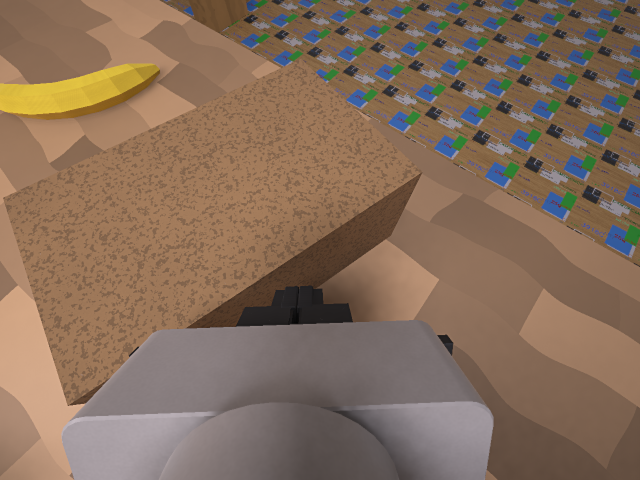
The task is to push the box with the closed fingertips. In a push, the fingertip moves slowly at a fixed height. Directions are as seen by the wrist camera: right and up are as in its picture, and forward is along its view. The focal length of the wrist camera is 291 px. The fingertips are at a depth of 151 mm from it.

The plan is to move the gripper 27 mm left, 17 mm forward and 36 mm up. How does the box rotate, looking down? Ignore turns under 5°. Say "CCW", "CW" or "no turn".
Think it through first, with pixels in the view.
The push goes from (300, 309) to (255, 239).
In the view, it goes mostly up.
The center of mass is at (236, 220). Projected to the push's height, it's at (223, 197).
The push's line passes through the center of mass.
Pushing up, through the center of mass, slides it with almost no turn.
Answer: no turn
